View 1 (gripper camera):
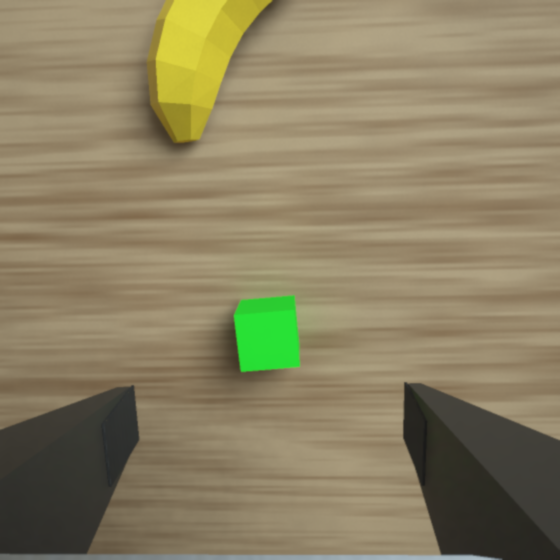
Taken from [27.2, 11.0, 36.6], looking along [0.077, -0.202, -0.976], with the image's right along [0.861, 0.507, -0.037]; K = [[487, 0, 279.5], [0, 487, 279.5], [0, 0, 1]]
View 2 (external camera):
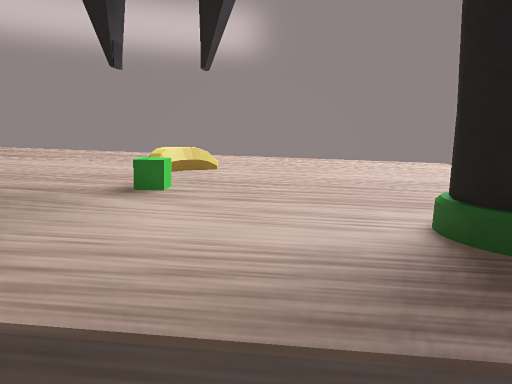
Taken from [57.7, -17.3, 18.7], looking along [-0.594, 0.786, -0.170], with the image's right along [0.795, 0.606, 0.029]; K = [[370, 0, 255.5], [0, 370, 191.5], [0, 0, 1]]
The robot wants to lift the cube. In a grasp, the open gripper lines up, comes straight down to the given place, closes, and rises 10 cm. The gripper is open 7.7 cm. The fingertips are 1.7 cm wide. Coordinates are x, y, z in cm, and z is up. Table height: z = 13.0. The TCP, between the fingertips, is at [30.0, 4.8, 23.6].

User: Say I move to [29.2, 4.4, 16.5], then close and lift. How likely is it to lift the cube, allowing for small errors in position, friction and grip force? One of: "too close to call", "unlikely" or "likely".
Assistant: unlikely

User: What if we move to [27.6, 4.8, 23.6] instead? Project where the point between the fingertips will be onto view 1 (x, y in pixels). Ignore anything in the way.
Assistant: [195, 370]

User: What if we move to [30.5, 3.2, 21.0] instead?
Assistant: [264, 417]

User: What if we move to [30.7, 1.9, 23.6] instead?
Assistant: [242, 497]

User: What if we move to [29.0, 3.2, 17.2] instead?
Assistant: [238, 357]
